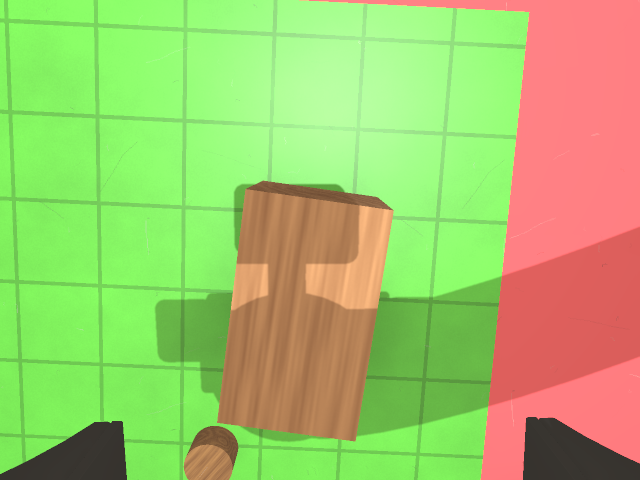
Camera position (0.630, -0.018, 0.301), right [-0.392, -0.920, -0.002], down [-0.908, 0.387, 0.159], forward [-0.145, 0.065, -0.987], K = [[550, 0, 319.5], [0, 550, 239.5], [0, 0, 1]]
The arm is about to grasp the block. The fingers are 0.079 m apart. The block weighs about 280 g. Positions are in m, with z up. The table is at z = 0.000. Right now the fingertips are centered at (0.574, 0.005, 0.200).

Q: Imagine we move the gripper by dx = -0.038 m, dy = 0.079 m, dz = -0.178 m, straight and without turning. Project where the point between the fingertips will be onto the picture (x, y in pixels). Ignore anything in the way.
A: (214, 389)

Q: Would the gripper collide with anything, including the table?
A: Yes
